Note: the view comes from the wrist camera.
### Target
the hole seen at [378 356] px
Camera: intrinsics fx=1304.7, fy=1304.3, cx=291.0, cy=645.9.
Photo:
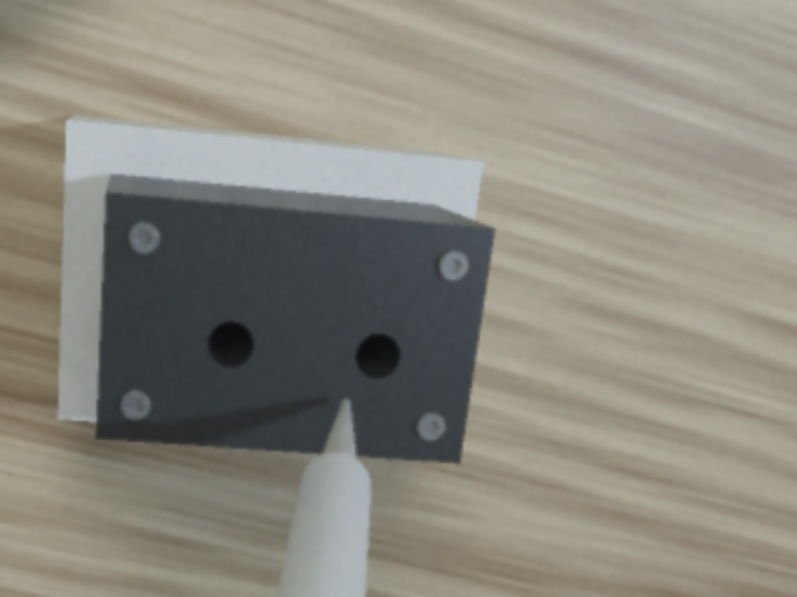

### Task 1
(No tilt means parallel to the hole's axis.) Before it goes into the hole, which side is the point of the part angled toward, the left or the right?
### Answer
It's angled toward the right.
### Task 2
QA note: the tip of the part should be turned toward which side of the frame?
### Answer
Left
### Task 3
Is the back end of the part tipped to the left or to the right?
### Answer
left
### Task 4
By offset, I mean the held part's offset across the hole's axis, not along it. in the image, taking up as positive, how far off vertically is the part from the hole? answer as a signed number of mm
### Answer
-6 mm
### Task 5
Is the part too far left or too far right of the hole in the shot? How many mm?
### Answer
Left, 5 mm
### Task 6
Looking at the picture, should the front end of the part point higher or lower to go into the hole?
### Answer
lower
